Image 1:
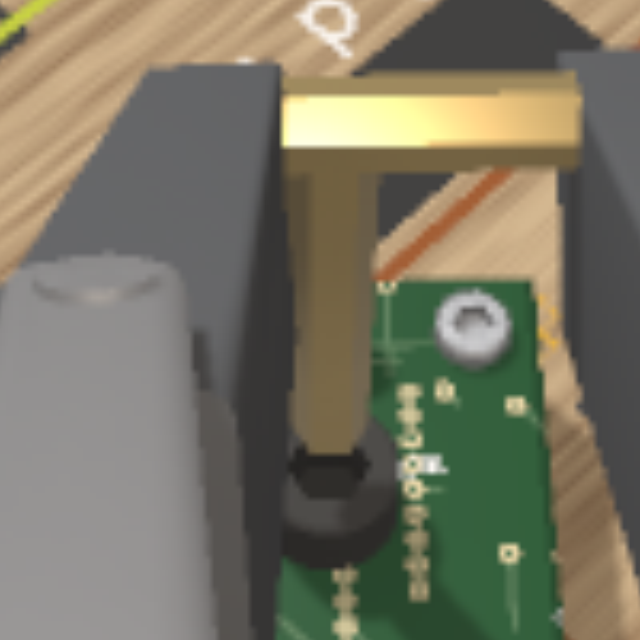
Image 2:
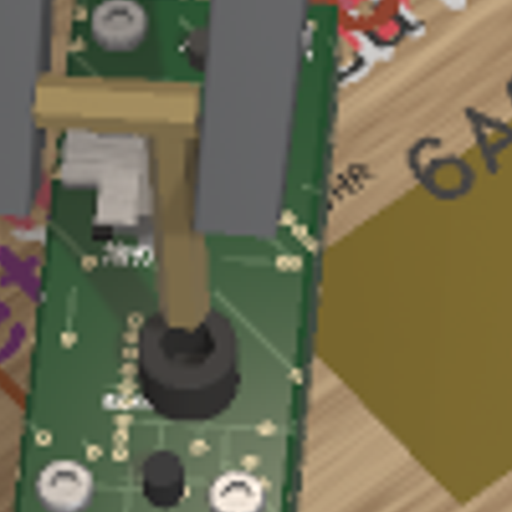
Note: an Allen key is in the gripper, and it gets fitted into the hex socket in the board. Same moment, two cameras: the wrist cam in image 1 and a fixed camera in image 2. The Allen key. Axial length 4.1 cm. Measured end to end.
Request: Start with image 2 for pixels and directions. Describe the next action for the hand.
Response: It's lined up and straight, so slide it straight in.
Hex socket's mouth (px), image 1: x=328, y=465
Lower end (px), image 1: x=329, y=425
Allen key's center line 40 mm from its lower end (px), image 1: x=333, y=110
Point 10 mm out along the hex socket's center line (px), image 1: x=329, y=406
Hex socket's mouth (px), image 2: x=187, y=344
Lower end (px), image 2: x=184, y=311
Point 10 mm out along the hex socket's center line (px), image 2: x=183, y=294
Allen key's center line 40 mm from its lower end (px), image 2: x=170, y=101
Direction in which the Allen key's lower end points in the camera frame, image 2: [0.02, 0.46, 0.89]
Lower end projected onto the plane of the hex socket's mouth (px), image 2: x=186, y=344
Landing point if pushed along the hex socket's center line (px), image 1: x=329, y=464
